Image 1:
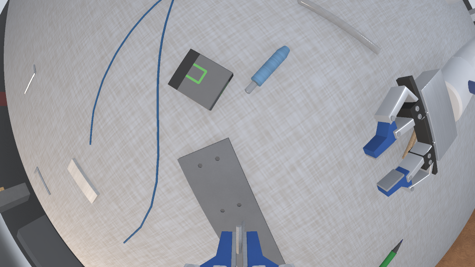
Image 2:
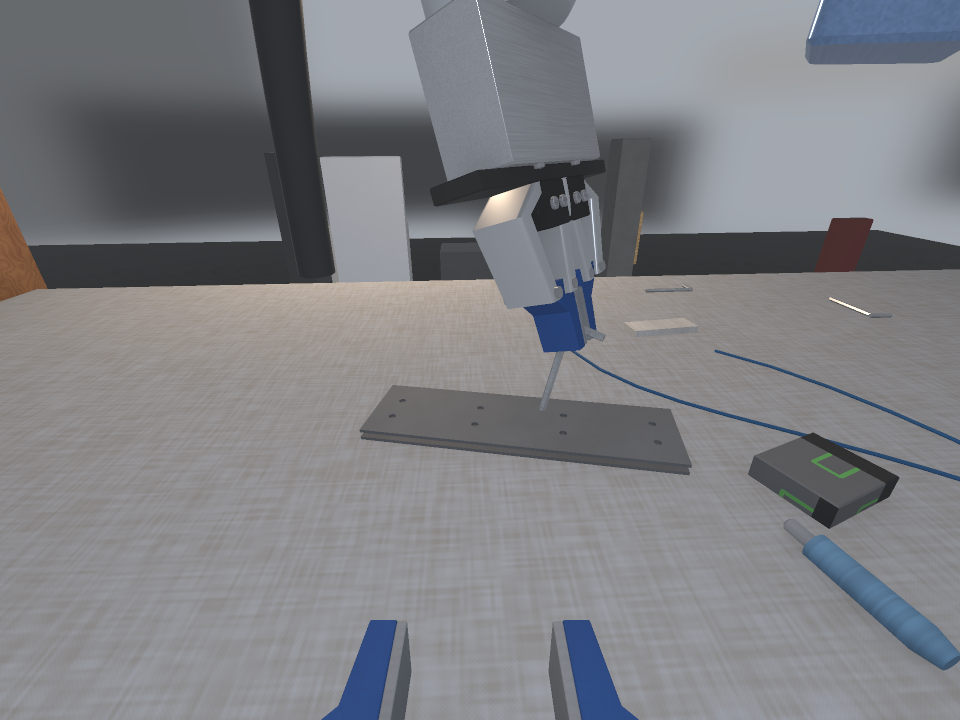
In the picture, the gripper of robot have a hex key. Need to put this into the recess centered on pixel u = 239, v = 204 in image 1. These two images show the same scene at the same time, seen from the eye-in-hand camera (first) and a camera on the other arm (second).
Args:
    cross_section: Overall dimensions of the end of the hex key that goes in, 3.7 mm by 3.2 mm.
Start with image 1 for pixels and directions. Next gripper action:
Tilt the hex key's rear end 4° right and 11° away from the camera, pivoting on its tip. Roll it 23° counterclockwise, as seen from its rear end. Shift the hex key 0.35 cm left and 1.08 cm toward the camera. Then push it straight in.
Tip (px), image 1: (243, 222)
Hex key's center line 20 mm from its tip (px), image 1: (241, 232)
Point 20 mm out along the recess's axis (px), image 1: (239, 216)
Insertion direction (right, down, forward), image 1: [0.00, -0.08, 1.00]
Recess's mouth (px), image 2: (563, 433)
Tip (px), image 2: (542, 409)
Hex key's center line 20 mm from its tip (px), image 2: (552, 375)
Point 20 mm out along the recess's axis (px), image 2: (566, 399)
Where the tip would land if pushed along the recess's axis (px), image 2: (540, 429)
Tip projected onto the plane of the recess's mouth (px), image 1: (243, 215)
